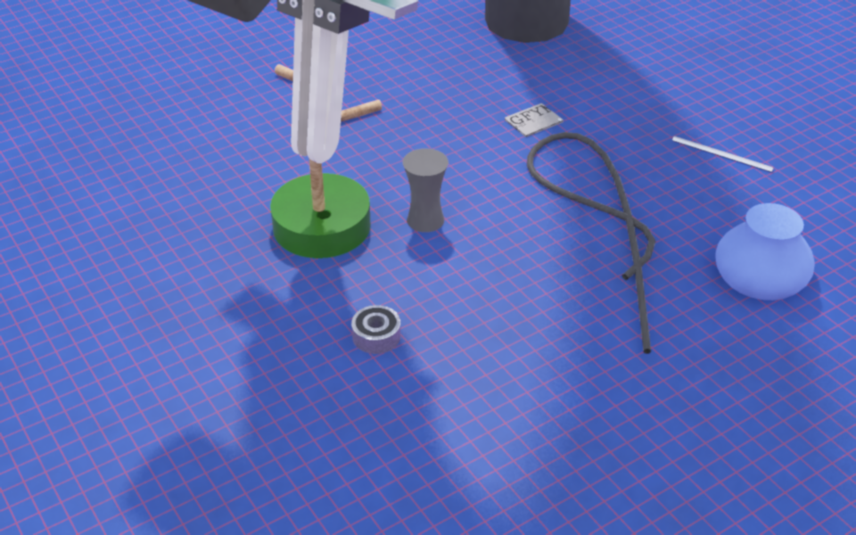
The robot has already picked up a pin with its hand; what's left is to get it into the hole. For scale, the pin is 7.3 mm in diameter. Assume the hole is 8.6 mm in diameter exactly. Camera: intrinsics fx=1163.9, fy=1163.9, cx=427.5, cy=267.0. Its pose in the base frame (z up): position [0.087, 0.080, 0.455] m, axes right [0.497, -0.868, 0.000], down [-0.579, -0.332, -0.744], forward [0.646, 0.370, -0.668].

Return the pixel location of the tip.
(319, 207)

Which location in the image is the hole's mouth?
(323, 214)

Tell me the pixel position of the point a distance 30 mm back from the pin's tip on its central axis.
(315, 167)

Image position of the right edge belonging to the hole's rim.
(330, 213)

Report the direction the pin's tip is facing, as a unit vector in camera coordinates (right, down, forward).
[0.00, 0.74, 0.67]

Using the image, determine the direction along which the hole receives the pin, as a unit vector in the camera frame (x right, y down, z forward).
[0.00, 0.74, 0.67]

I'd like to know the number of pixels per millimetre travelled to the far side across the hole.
1.1

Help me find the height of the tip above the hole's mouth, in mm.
0.9 mm

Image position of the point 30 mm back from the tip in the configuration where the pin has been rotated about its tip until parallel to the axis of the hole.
(315, 167)

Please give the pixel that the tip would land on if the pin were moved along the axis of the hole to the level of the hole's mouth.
(319, 208)

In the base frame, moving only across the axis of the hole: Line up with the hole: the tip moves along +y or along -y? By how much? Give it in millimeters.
-y, 5.2 mm

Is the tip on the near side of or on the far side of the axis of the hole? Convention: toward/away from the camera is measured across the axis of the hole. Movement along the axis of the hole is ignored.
far side

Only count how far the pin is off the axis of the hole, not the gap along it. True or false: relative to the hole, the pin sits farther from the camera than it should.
True

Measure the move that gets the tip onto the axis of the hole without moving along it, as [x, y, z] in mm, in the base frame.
[-3.0, -5.2, 0.0]

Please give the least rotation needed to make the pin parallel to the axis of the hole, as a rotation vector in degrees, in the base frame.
[0, 0, 0]

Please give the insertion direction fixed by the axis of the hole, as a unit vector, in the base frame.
[0.00, 0.00, -1.00]

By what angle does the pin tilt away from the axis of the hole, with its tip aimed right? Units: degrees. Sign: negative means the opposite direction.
0
